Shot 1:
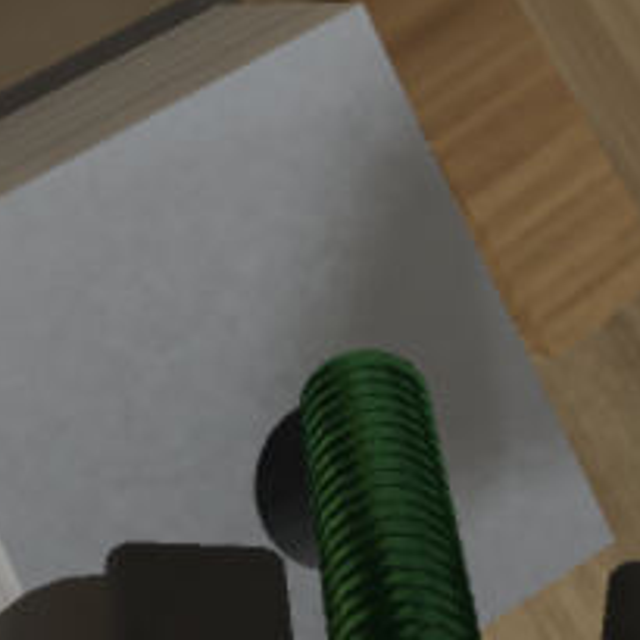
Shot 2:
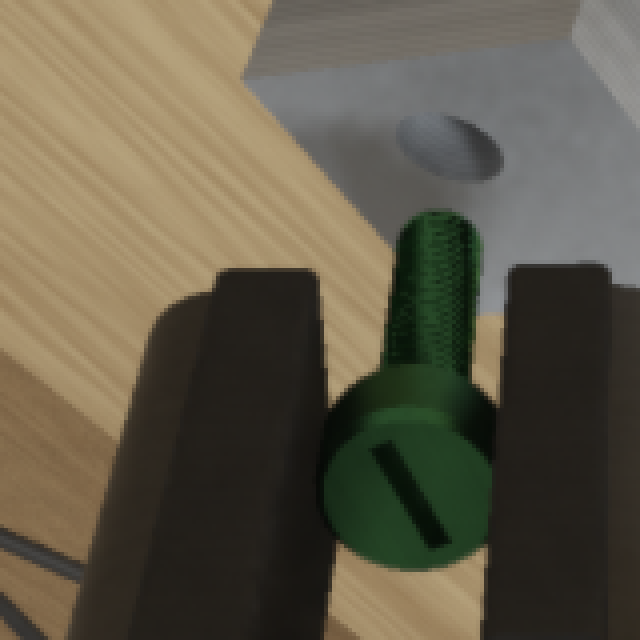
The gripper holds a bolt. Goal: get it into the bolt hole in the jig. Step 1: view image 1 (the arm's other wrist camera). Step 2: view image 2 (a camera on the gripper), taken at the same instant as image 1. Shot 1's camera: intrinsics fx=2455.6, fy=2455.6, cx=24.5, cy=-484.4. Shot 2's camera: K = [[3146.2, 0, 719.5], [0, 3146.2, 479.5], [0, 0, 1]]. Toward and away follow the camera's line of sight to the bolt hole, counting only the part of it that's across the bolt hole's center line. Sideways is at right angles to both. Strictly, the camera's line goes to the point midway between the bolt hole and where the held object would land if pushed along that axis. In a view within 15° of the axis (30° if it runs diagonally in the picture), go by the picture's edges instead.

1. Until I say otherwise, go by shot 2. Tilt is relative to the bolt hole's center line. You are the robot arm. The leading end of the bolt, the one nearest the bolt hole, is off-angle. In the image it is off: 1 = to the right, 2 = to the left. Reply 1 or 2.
2
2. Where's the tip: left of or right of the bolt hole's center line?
Right
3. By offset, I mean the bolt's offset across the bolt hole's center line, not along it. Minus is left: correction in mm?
-1.6 mm
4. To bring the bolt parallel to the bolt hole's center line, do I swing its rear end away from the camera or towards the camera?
Away
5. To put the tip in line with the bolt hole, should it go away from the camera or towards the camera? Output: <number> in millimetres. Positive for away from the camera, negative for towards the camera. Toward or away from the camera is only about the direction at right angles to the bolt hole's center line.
-4.0
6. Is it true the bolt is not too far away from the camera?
No
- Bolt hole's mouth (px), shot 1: [331, 484]
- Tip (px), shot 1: [364, 402]
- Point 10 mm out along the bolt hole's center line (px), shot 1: [421, 526]
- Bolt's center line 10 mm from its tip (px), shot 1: [390, 561]
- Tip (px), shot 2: [439, 246]
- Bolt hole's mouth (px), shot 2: [449, 148]
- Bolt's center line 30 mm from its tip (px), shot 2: [412, 479]
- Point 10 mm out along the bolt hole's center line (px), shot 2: [405, 269]
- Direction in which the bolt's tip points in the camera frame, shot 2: [-0.02, -0.52, 0.85]
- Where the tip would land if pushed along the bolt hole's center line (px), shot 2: [461, 186]
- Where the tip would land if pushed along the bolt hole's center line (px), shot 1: [321, 386]
